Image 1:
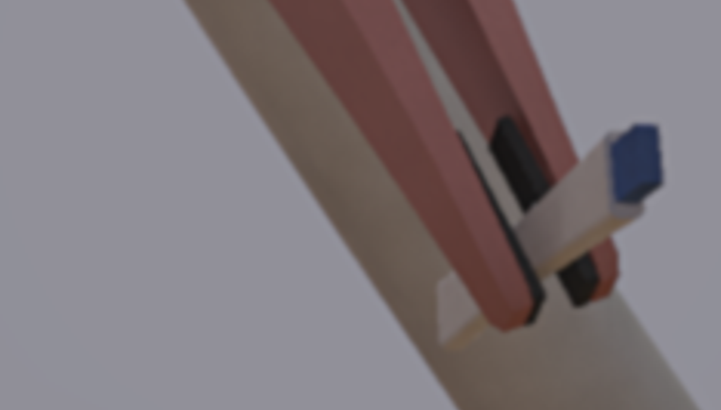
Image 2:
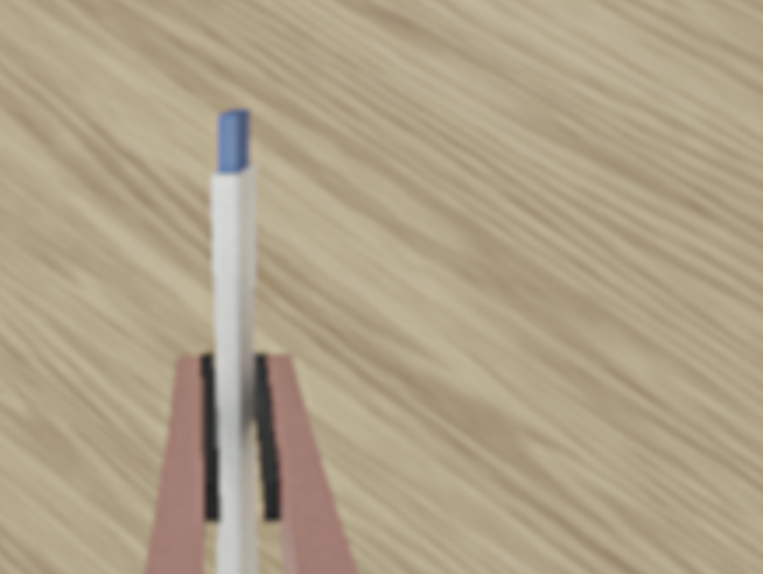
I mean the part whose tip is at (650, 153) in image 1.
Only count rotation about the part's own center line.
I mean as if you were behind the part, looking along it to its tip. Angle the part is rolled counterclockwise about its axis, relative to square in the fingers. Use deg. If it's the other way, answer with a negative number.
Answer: 18
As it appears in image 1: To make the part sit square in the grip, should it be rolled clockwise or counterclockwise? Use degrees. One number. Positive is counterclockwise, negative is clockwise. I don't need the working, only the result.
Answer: 18
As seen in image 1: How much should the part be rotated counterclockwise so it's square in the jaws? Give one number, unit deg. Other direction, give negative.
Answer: 18
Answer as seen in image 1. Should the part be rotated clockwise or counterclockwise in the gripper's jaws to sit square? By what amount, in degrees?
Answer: 18 deg counterclockwise
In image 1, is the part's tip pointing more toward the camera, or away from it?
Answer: toward
